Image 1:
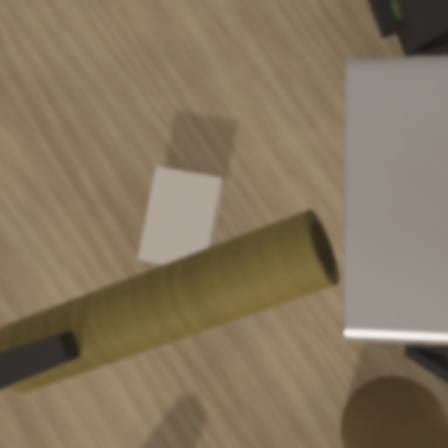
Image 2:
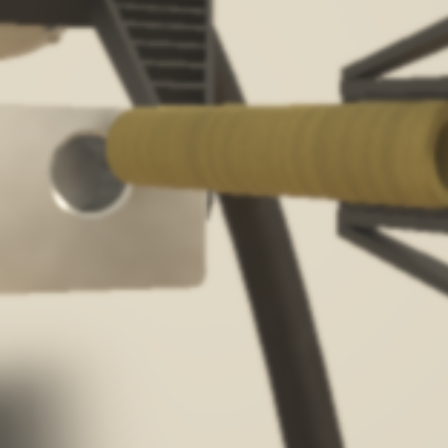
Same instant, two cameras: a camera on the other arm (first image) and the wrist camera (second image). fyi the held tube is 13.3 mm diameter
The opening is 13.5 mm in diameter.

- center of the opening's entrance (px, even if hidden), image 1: (353, 205)
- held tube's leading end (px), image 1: (323, 246)
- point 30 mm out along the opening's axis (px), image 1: (184, 204)
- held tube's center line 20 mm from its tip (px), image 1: (216, 285)
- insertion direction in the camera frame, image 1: [0.97, 0.00, -0.23]
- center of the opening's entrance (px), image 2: (91, 173)
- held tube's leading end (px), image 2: (137, 146)
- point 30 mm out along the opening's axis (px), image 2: (146, 168)
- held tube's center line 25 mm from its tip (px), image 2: (240, 149)
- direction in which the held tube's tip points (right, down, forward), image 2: [-0.65, 0.00, 0.76]
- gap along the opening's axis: 4 mm
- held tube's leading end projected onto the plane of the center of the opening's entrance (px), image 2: (129, 147)
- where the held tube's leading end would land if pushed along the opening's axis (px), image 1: (349, 247)
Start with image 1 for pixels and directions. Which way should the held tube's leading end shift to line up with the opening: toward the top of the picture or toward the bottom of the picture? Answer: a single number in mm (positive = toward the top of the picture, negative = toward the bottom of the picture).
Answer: 7
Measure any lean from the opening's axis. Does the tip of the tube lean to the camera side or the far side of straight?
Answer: It leans to the camera side, by 4.3°.
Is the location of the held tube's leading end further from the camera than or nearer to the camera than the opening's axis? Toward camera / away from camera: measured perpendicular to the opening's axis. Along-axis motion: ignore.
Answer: nearer
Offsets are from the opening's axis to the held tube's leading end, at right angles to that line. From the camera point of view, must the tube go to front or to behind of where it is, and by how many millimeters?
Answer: To behind, 4 mm
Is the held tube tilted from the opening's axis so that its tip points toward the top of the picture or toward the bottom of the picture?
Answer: up
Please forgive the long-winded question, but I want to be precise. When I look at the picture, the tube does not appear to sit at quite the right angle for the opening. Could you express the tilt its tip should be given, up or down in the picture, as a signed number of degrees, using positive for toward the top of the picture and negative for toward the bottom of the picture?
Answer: -20.5°
